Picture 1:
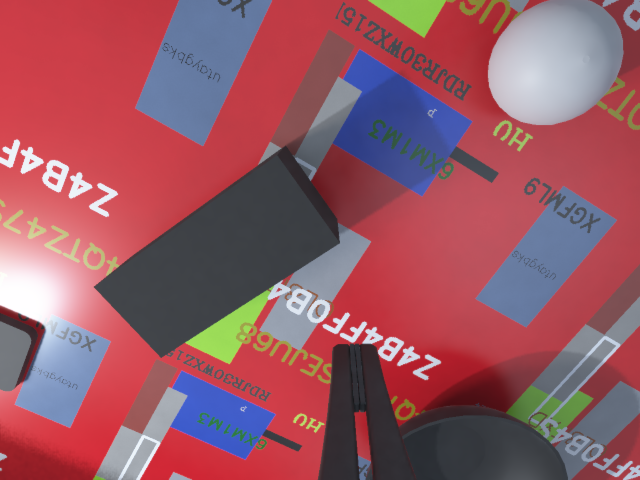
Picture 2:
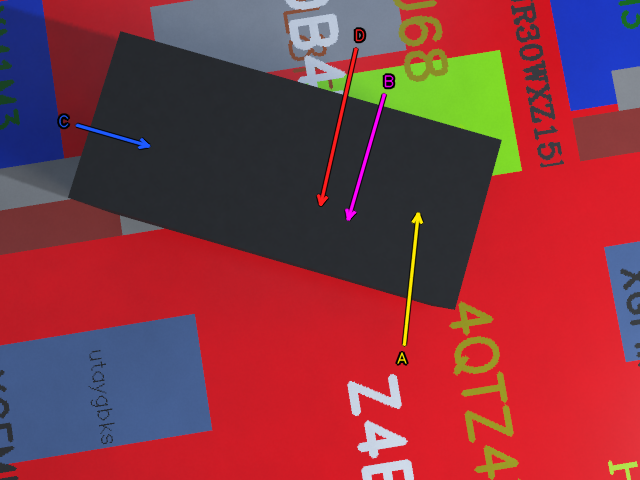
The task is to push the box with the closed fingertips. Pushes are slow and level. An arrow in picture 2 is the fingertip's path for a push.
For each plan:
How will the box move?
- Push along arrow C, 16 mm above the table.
It slides along with almost no turn.
